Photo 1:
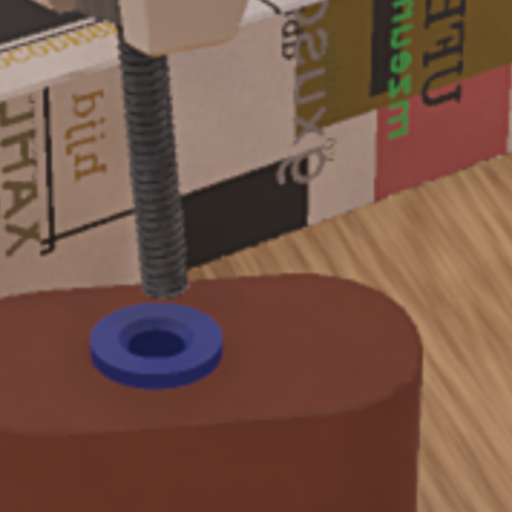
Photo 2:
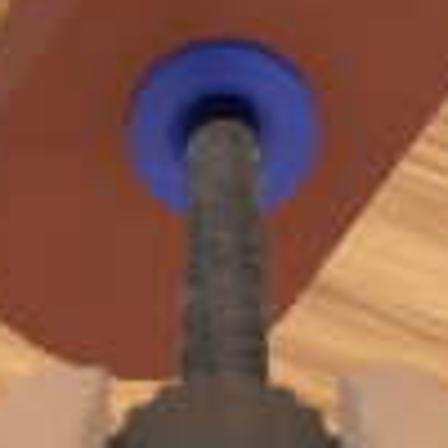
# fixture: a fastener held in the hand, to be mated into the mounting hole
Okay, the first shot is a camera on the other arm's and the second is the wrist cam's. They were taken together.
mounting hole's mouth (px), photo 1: [156, 337]
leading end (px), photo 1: [165, 288]
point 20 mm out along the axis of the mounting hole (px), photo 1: [153, 169]
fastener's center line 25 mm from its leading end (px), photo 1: [144, 69]
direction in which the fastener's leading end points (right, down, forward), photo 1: [0.05, 0.86, 0.50]
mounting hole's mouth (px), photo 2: [222, 135]
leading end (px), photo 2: [223, 150]
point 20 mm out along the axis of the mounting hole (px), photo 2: [241, 281]
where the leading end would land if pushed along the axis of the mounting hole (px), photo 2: [219, 117]
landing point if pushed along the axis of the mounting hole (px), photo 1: [165, 331]
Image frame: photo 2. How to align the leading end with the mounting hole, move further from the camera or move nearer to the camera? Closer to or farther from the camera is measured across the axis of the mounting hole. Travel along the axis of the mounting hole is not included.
further
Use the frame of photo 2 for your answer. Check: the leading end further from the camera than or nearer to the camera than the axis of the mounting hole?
nearer
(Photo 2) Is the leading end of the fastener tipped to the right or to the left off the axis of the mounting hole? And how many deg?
right, 4 deg
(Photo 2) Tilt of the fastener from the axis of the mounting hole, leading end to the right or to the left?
right
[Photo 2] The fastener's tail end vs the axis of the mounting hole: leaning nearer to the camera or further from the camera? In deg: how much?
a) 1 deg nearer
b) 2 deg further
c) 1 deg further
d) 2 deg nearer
b
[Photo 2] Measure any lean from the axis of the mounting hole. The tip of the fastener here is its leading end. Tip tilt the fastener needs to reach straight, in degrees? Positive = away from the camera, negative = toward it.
+2°
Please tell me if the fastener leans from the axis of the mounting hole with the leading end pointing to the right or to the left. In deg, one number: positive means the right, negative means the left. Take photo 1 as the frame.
+4
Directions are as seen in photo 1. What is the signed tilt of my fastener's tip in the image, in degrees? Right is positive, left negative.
4°
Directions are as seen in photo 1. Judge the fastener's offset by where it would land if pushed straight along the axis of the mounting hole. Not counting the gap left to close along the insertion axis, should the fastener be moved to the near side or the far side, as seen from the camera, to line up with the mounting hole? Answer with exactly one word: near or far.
near
